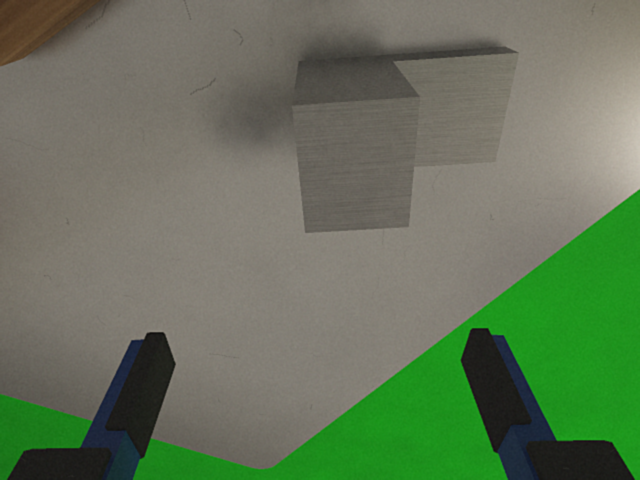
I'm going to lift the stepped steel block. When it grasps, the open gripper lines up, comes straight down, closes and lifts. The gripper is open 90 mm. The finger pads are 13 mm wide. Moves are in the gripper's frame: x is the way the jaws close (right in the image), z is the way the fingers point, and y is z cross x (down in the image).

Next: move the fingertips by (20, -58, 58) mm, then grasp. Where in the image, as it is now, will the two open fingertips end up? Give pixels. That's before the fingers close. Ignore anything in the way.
(240, 97) and (505, 95)

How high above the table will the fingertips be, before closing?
27 mm

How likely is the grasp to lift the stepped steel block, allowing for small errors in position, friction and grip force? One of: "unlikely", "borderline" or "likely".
likely
